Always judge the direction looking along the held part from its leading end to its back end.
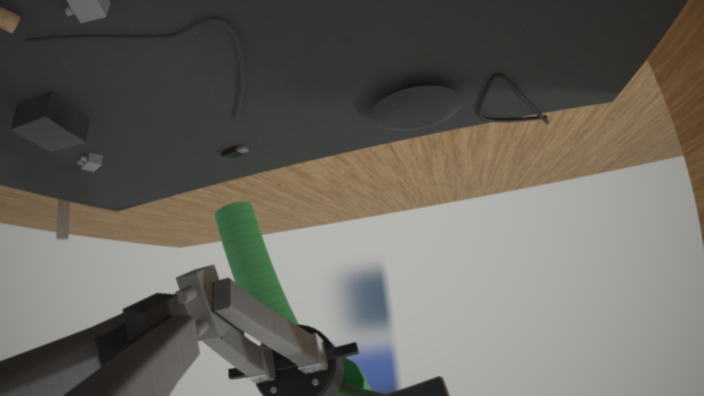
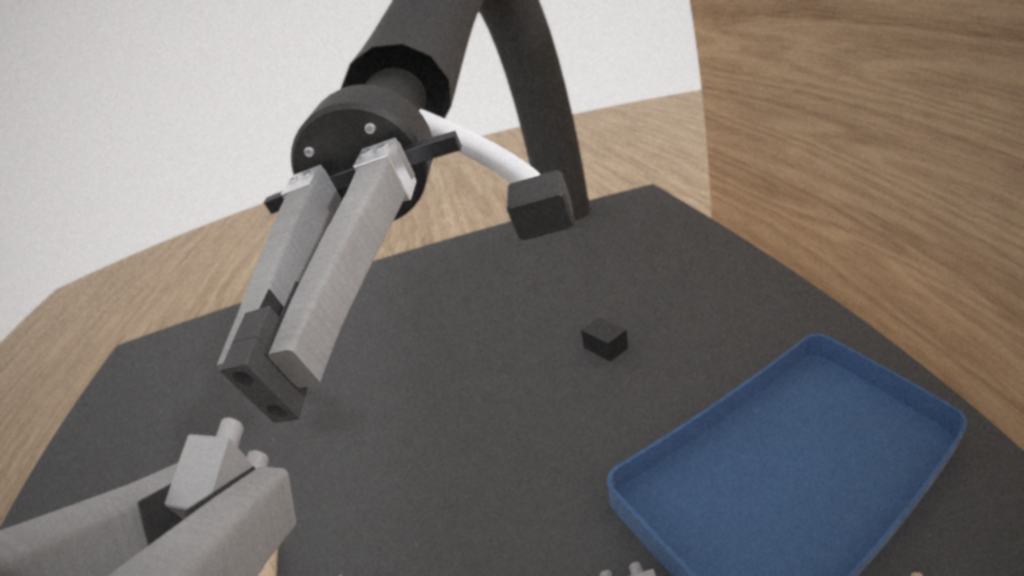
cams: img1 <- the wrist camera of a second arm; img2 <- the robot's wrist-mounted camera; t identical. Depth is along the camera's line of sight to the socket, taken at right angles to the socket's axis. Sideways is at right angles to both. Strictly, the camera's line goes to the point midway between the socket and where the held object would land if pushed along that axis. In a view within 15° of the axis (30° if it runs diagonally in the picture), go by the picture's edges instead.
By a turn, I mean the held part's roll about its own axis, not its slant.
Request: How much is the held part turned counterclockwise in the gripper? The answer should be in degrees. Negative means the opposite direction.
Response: -1
